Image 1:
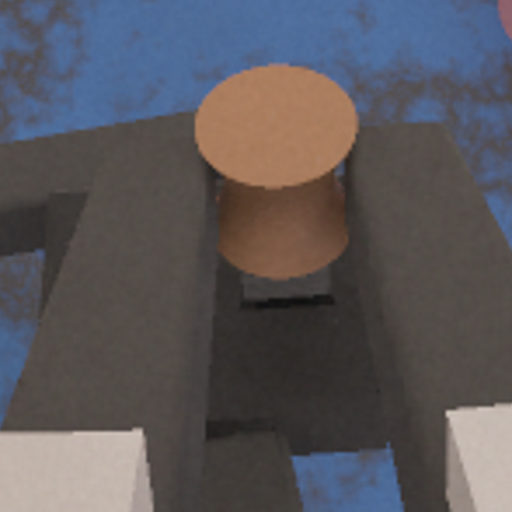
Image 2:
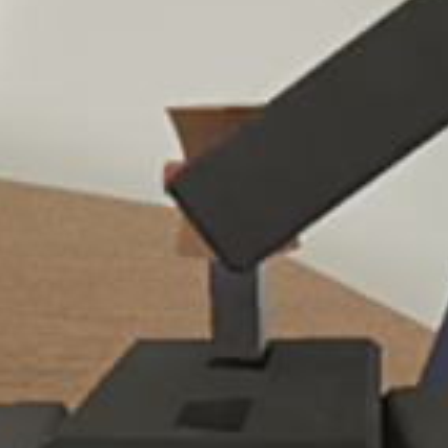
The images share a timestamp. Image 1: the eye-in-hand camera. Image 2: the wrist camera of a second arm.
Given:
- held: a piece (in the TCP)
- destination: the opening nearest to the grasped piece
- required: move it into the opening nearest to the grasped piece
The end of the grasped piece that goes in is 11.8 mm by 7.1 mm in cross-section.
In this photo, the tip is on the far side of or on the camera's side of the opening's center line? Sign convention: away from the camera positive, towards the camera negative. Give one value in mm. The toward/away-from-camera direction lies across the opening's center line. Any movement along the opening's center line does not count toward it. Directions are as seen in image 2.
0.0
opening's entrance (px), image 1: (285, 282)
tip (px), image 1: (285, 276)
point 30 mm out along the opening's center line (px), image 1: (277, 155)
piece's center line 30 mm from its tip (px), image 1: (277, 148)
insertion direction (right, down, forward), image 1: [0.03, 0.67, 0.74]
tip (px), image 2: (240, 348)
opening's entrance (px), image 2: (241, 357)
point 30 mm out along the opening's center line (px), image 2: (232, 149)
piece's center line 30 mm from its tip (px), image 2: (232, 139)
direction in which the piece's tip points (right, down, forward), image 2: [0.04, 0.97, 0.24]
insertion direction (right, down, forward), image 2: [0.04, 0.97, 0.24]
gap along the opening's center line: 1.4 mm
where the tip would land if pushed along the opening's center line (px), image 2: (241, 357)
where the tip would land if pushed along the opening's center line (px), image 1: (285, 282)
